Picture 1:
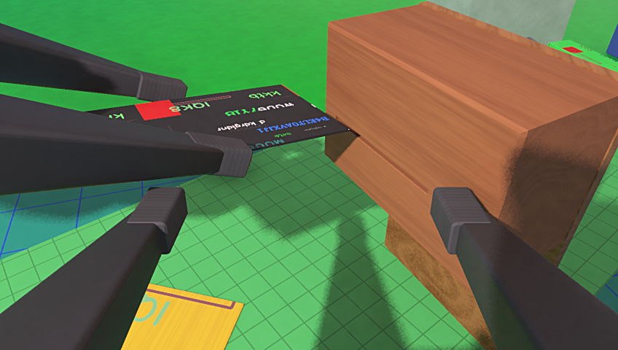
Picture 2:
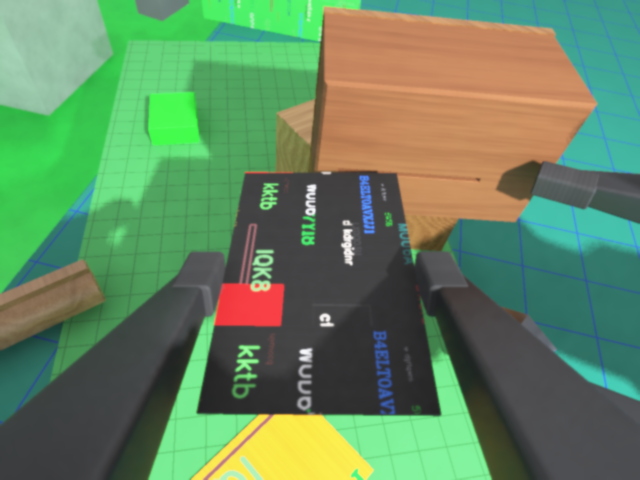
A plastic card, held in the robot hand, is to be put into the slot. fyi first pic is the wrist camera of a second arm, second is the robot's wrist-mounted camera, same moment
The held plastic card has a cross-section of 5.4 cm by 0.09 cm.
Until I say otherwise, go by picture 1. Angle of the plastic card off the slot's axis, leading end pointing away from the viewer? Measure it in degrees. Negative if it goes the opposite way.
3.1
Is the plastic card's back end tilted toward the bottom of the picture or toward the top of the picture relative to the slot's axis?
Up
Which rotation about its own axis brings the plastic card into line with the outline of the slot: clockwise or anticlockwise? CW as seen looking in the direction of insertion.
Clockwise
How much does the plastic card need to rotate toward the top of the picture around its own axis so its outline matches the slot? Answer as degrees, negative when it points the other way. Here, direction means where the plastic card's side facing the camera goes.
-5.2
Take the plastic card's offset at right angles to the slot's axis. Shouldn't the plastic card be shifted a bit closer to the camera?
Yes
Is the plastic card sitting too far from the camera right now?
Yes
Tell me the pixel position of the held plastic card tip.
(312, 105)
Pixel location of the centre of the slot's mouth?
(375, 150)
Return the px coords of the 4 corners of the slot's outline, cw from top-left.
(336, 116), (425, 188), (425, 192), (336, 120)
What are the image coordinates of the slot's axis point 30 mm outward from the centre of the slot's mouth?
(303, 175)
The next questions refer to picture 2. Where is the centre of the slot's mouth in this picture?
(409, 175)
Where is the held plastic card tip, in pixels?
(320, 173)
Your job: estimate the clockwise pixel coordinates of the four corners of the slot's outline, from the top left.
(339, 168), (478, 178), (477, 182), (339, 171)
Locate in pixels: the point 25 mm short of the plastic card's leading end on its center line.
(320, 221)
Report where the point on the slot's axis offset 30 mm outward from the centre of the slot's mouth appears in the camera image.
(419, 237)
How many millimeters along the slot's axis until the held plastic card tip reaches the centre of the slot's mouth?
7.0 mm
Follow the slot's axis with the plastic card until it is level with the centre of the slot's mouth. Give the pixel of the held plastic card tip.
(321, 159)
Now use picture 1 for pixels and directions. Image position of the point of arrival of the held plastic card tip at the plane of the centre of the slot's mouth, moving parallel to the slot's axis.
(326, 101)
